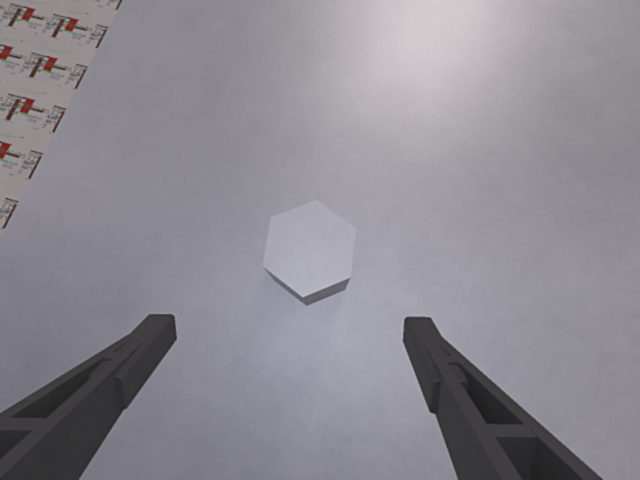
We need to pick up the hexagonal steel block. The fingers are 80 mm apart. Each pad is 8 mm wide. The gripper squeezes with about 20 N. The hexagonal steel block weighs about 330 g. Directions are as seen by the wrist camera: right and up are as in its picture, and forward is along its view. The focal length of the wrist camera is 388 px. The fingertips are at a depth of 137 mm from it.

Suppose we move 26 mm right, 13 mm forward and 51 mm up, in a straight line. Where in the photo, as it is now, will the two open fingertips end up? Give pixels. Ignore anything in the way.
(255, 187) and (462, 189)

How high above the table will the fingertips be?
52 mm

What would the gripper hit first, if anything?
Nothing
